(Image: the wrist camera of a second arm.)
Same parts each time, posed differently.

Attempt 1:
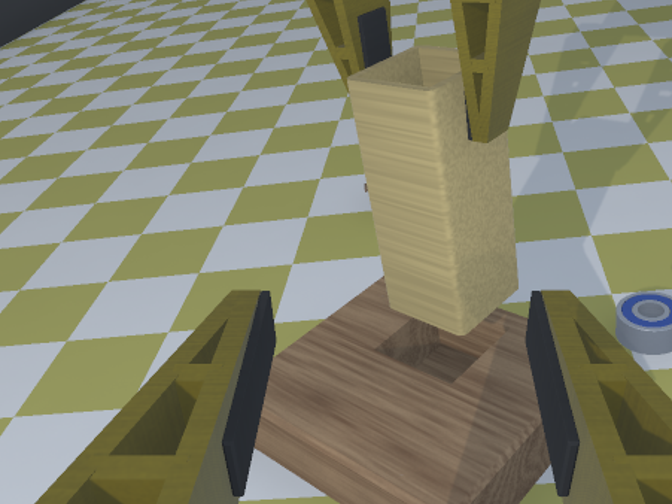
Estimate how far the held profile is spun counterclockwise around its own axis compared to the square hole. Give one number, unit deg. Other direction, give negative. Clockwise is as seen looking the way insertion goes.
-1

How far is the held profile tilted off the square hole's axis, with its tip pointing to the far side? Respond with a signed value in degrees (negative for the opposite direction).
0

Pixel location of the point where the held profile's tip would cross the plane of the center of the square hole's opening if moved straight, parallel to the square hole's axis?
(458, 329)

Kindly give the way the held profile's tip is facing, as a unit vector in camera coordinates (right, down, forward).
[0.15, 0.84, 0.52]

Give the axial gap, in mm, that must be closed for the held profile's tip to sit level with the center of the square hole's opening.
13.1 mm

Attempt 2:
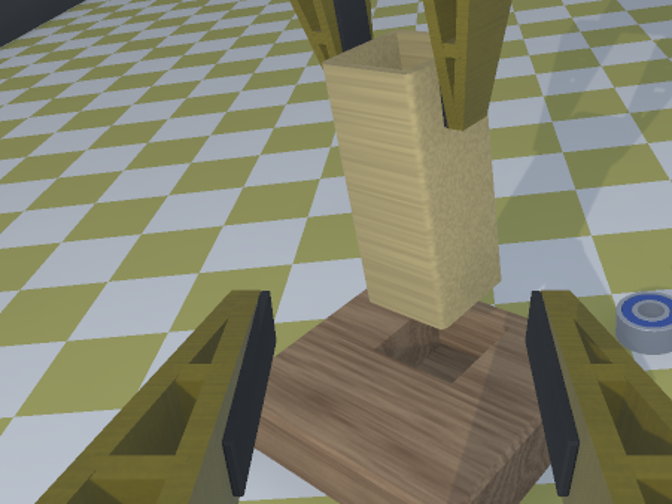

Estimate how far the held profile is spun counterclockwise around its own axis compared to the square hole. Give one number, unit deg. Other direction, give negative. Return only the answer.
0

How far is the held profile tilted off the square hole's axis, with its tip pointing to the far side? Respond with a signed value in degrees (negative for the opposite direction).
0

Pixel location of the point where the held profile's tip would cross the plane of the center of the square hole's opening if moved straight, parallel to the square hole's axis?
(442, 338)

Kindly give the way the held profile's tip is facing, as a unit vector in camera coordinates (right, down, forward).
[0.14, 0.84, 0.52]

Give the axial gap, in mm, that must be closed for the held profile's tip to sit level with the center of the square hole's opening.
19.1 mm

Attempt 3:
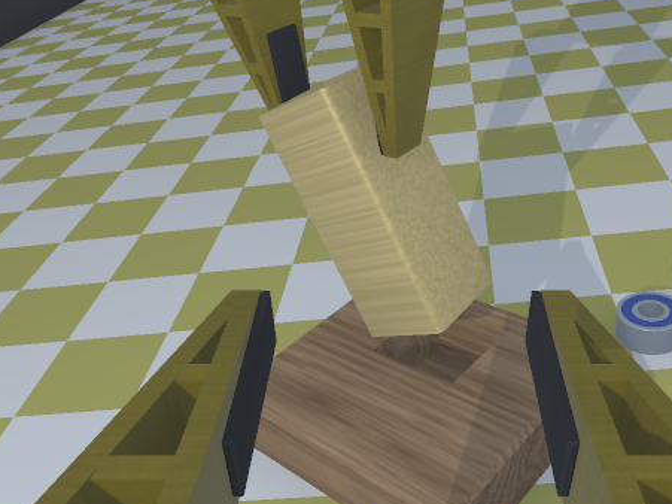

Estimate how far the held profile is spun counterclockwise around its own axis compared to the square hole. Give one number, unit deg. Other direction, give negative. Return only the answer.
5

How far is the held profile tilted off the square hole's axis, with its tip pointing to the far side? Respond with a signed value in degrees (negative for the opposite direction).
-13

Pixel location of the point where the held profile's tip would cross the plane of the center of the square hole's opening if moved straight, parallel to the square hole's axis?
(437, 343)

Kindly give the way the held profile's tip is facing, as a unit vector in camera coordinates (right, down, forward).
[0.42, 0.86, 0.29]

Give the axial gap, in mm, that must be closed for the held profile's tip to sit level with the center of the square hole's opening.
14.0 mm

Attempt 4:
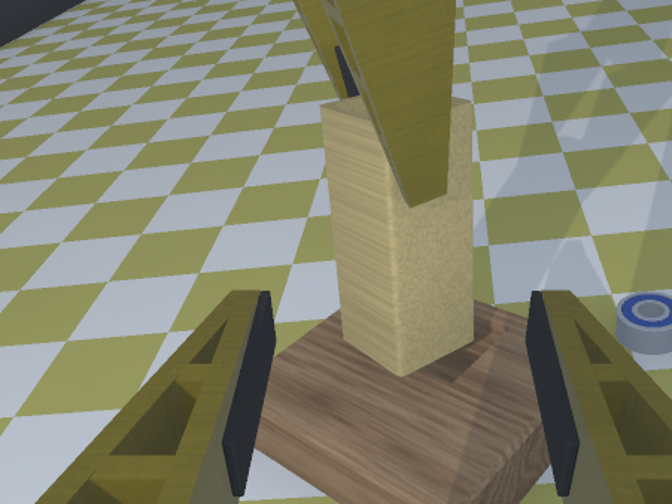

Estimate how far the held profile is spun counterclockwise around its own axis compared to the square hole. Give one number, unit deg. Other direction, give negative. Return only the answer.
-10

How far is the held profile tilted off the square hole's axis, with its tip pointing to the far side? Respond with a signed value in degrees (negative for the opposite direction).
-5

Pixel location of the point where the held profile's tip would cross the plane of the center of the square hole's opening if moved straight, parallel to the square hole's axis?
(410, 351)

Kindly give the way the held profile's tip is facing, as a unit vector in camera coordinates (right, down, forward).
[0.05, 0.90, 0.44]

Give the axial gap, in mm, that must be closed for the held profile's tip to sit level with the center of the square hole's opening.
5.3 mm

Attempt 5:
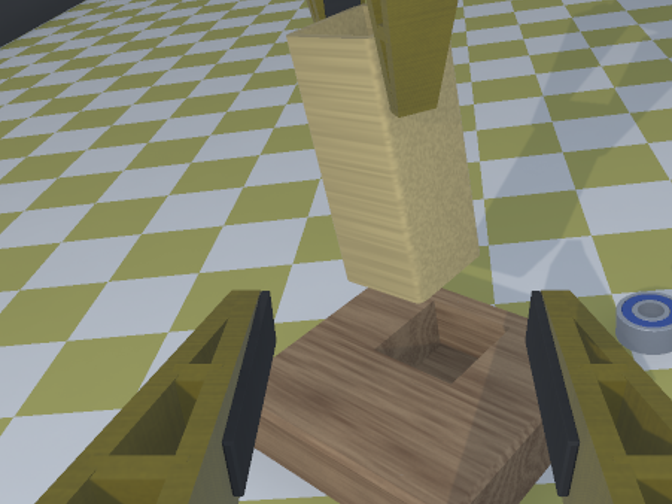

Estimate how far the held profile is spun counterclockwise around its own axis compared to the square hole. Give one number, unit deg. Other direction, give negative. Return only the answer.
1

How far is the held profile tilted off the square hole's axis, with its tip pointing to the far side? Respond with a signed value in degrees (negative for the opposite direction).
-1

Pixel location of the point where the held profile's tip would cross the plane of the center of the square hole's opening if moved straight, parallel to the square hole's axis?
(424, 337)

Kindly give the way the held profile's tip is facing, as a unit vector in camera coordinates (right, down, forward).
[0.17, 0.84, 0.51]

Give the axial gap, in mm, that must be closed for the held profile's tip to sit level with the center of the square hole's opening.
27.0 mm
